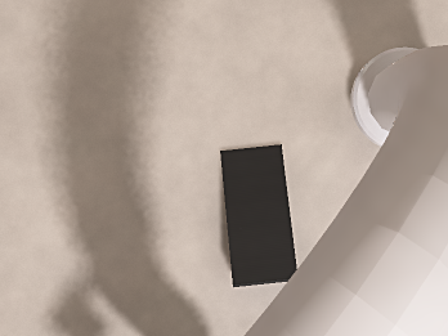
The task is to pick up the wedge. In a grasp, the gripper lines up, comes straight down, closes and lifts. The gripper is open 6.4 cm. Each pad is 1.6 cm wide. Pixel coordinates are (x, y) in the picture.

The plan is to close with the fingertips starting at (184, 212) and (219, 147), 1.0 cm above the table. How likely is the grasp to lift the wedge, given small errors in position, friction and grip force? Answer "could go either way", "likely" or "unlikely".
unlikely
